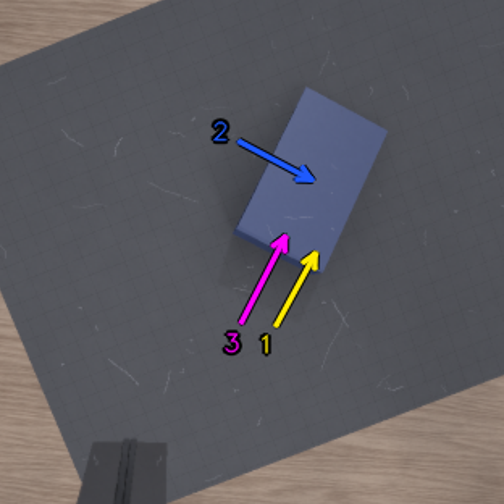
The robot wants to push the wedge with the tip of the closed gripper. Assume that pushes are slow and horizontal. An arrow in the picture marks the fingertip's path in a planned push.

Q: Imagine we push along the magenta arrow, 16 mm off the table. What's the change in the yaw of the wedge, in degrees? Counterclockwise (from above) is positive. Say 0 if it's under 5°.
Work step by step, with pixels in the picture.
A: The push goes from (241, 322) to (285, 237).
In the picture, it goes mostly up.
The center of mass is at (302, 199). Projected to the push's height, it's at (305, 196).
The push's line passes through the center of mass.
Pushing up, through the center of mass, slides it with almost no turn.
Answer: 0
